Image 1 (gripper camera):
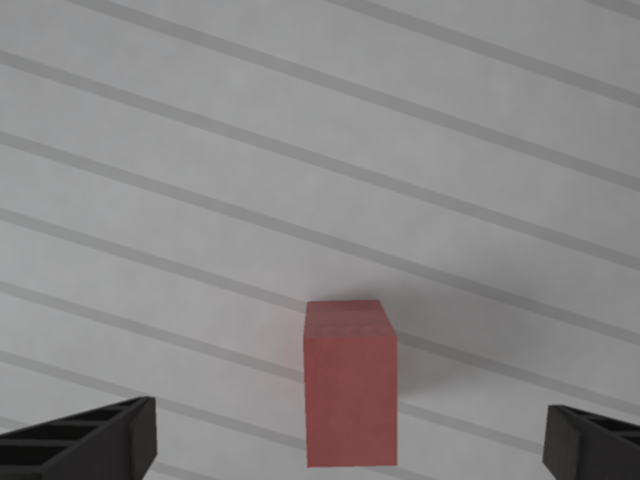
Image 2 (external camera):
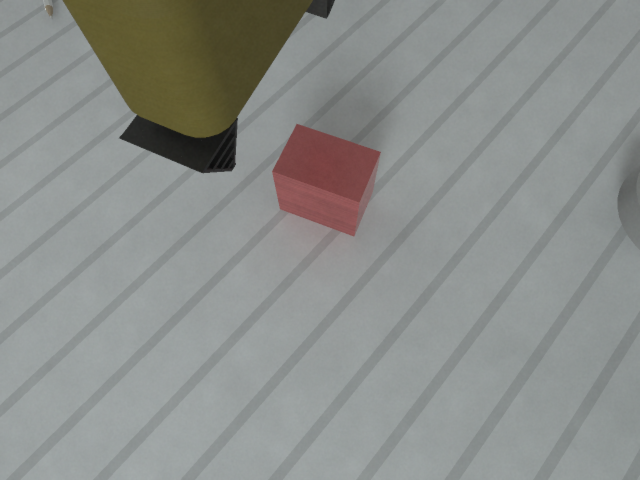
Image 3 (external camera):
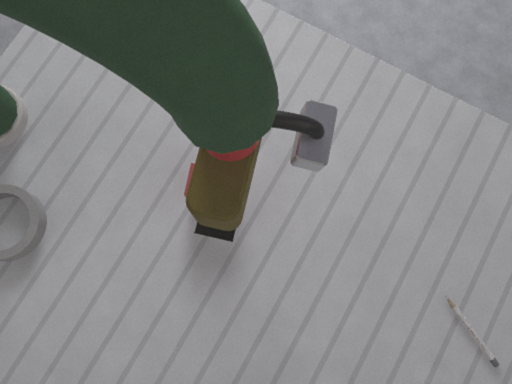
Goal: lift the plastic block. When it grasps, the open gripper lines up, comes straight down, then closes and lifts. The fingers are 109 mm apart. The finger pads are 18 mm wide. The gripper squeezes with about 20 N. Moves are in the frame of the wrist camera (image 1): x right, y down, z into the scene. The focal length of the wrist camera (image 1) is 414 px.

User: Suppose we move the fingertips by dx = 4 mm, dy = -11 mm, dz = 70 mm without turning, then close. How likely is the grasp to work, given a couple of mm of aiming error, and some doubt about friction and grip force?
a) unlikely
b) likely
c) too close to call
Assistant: c
